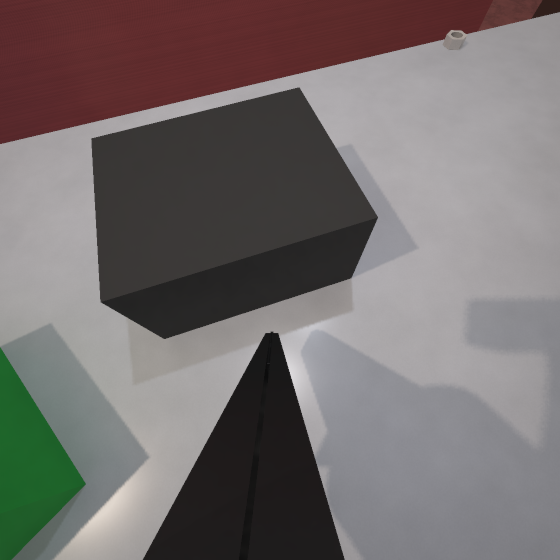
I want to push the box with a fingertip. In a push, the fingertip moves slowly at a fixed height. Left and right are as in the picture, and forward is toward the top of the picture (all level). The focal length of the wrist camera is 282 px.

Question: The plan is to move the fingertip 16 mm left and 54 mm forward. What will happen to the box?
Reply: It slides along with almost no turn.
